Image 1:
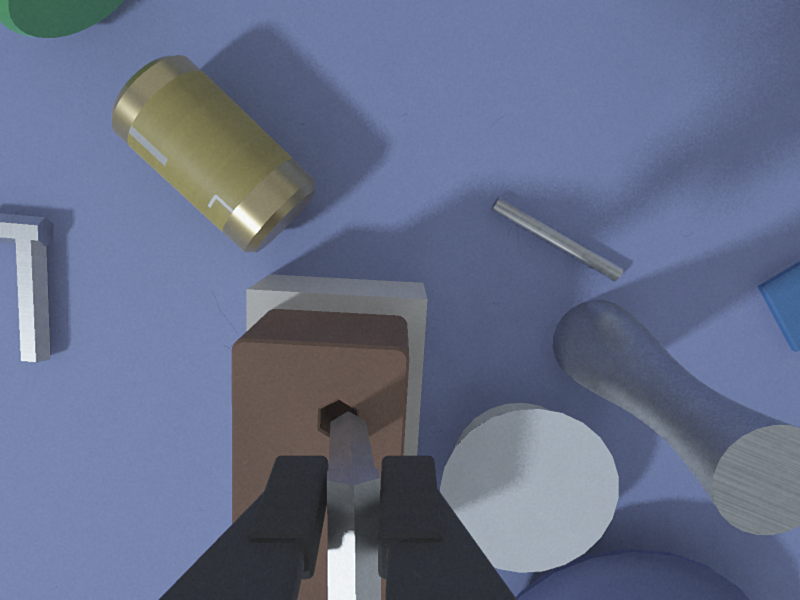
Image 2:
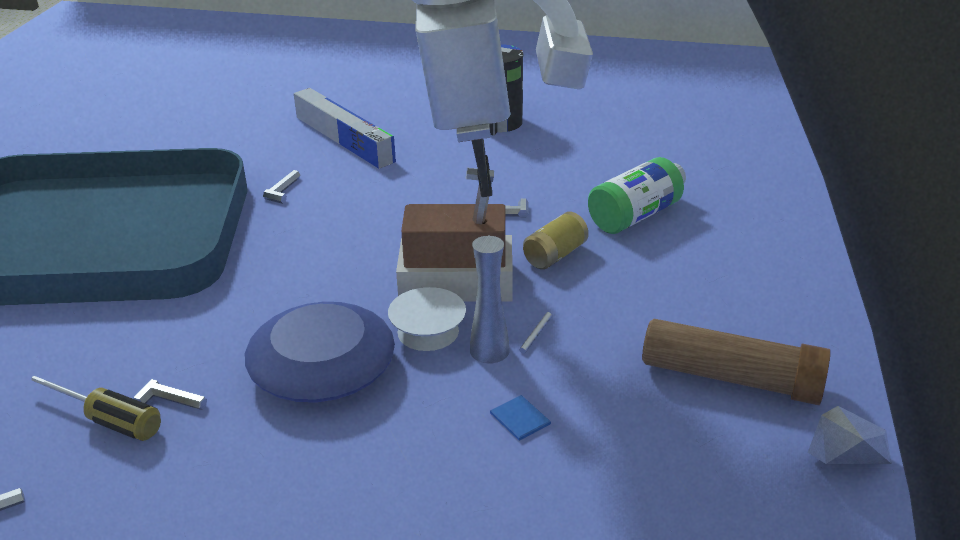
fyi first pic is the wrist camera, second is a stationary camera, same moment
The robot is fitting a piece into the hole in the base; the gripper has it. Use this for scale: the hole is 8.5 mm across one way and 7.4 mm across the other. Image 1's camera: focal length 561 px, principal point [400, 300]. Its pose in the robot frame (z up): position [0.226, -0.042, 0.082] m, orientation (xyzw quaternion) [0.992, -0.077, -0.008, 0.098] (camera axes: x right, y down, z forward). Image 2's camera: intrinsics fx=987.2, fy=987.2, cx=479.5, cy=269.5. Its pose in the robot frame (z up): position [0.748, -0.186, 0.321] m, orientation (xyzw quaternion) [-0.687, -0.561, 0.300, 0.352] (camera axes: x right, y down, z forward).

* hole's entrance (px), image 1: [338, 420]
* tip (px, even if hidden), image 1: [348, 430]
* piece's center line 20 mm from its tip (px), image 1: [350, 462]
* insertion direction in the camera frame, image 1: [0.00, -0.20, 0.98]
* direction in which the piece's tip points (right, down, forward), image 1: [-0.11, -0.04, 0.99]
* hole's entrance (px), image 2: [481, 220]
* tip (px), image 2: [478, 221]
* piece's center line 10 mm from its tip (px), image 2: [480, 209]
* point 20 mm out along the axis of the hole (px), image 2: [480, 194]
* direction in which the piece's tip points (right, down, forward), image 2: [-0.15, 0.75, 0.65]
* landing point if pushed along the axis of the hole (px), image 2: [478, 222]
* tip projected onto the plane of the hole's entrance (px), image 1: [348, 429]
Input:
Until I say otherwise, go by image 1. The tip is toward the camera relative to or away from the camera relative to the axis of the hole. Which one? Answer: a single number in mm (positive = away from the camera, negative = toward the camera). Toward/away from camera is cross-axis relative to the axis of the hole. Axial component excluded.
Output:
1
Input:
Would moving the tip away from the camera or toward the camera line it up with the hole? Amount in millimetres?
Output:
1 mm toward
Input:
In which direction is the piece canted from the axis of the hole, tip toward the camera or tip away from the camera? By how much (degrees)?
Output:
10° away
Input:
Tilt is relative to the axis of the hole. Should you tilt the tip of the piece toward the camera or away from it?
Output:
toward
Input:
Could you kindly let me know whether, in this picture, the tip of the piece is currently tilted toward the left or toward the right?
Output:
The tip is tilted toward the left.
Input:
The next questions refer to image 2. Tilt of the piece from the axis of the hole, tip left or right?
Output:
left
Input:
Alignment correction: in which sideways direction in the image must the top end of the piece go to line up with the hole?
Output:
Left
